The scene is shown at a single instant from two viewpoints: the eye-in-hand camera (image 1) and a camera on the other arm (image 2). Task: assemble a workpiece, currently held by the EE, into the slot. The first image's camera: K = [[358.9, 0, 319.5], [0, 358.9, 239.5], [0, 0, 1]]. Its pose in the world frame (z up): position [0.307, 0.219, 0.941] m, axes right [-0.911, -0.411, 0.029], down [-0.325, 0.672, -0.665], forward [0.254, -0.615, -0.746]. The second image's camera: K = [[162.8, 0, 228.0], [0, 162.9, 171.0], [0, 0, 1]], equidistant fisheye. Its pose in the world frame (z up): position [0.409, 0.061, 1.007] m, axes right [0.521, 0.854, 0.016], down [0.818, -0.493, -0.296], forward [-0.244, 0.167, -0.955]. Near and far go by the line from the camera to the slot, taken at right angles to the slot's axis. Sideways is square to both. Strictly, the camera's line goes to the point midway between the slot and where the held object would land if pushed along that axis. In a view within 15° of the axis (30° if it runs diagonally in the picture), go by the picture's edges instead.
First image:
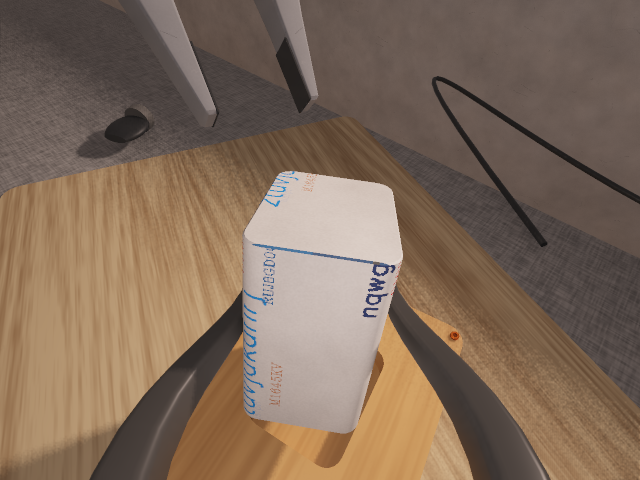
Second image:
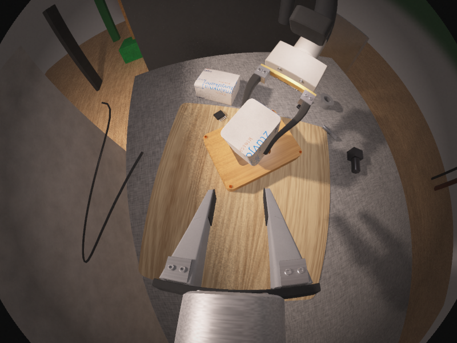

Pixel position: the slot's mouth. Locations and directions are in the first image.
(319, 383)
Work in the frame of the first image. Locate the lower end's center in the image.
(308, 364)
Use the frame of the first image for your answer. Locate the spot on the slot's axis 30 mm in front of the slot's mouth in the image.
(321, 358)
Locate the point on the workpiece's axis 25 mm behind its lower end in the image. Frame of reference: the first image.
(313, 324)
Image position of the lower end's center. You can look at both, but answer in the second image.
(254, 144)
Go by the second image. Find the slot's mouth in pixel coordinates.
(250, 147)
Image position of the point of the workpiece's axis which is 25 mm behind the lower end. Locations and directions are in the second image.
(253, 139)
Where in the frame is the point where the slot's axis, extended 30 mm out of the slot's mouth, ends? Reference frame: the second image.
(252, 139)
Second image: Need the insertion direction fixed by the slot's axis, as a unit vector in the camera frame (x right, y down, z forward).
[-0.02, 0.30, 0.96]
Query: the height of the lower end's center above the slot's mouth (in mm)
21.2
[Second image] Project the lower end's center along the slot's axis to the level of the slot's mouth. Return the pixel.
(252, 149)
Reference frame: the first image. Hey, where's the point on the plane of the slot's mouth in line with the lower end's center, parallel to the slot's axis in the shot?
(308, 382)
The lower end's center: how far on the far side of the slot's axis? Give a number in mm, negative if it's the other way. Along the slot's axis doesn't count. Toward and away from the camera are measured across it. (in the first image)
0.5
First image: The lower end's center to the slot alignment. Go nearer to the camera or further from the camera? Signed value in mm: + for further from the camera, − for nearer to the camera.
-0.5
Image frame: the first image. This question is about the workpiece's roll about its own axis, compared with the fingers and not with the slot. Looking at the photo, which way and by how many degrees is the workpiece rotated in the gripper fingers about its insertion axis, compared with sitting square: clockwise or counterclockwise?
clockwise, 6°
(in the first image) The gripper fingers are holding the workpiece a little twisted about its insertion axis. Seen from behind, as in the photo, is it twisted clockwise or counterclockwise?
Clockwise
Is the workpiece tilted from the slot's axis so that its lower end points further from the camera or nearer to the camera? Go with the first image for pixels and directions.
nearer
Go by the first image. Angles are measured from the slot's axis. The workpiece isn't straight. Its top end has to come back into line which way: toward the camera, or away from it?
toward
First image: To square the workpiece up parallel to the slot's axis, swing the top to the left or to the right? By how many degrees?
4° left
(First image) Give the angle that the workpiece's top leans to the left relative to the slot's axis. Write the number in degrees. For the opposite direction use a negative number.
-4
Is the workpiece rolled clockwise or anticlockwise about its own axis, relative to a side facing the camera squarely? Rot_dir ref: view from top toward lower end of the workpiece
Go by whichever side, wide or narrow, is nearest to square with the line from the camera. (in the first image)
clockwise
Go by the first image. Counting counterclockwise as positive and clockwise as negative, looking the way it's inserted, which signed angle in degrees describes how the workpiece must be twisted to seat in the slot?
-22°
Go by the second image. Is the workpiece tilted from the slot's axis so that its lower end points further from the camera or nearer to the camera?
further
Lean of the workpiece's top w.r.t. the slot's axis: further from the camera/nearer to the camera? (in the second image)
nearer
